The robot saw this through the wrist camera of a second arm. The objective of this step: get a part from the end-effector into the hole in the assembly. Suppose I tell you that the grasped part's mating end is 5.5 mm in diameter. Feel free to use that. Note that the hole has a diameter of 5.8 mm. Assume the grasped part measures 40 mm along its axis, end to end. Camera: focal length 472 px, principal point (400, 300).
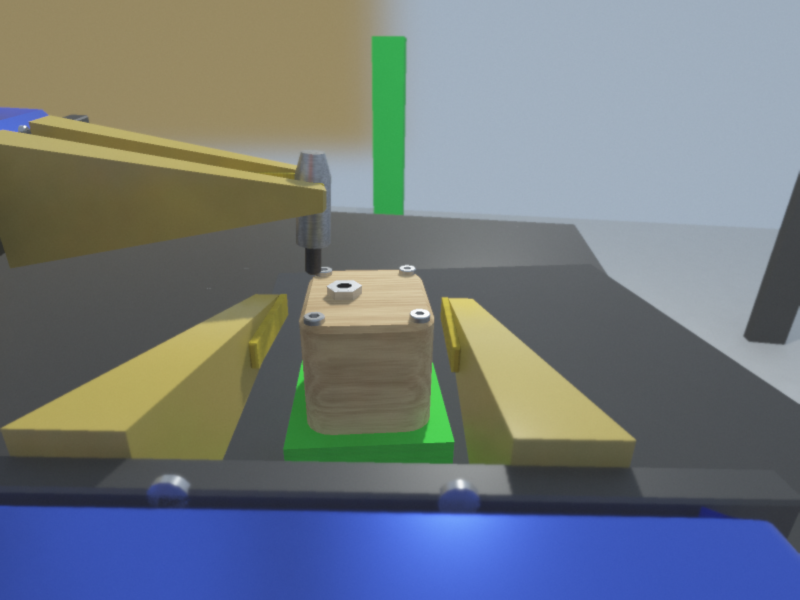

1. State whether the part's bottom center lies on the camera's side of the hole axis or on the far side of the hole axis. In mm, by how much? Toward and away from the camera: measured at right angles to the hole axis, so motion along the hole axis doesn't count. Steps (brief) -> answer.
Bottom at (313, 272), hole at (344, 285)
Gap along the axis ≈ 7.3 mm
Pushed straight in, it lands at (314, 292)
Its miss has a component of 5.4 px towards the camera
Scale that way ≈ 1.05 px/mm
Offset = 5.4 / 1.05 = 5.1 mm
=> Camera's side, 5.1 mm
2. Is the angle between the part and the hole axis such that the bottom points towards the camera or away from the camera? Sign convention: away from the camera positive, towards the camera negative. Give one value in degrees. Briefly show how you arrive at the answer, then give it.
If it were straight, the part would be seen about 70° from end-on
It's seen about 66° from end-on
Its rear end leans 70 - 66 = 4° towards the camera, so its bottom points away from the camera
=> 4
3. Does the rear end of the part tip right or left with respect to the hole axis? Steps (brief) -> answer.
Bottom at (313, 272)
30 mm back along its center line: (313, 185)
If it were straight, that would be at (307, 184)
The difference has a component of 5.7 px right
At about 3.2 px/mm, that's 5.7 / 3.2 = 1.8 mm
Its rear end leans asin(1.8 / 30) = 3° that way, so its bottom points left
=> Right
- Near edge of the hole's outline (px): (344, 288)
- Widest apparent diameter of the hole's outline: 16 px
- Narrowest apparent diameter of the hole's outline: 6 px
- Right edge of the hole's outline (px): (352, 285)
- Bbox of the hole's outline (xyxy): [336, 282, 352, 288]
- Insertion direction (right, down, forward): [-0.01, 0.92, 0.40]
